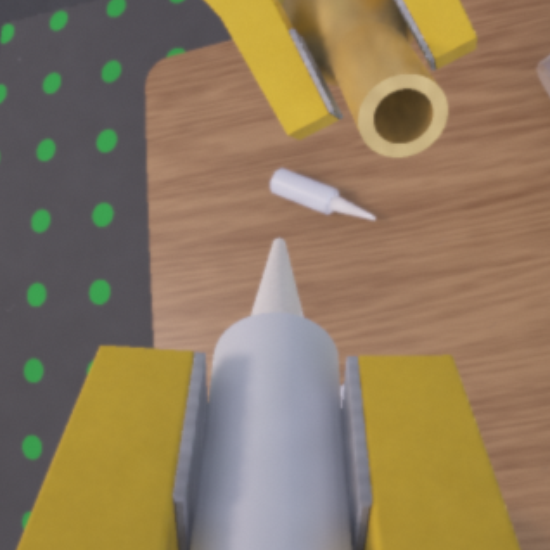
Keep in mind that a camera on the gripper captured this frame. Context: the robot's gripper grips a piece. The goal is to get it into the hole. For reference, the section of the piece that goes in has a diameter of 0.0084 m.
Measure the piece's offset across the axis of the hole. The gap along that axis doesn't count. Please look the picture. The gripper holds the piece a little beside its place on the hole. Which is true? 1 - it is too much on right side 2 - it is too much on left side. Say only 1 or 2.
2
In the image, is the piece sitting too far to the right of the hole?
No
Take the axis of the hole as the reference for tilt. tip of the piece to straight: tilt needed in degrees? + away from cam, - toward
-6.5°
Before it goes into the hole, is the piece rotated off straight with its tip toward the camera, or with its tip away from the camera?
It's rotated with its tip away from the camera.
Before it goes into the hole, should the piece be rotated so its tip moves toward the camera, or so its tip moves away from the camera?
It should be rotated so its tip moves toward the camera.
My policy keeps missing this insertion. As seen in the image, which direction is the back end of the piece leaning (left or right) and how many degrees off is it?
Left, 5.7 degrees
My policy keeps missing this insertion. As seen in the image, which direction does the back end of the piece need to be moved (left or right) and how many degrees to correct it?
Right, 5.7 degrees
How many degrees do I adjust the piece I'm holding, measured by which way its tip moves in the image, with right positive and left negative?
-5.7°
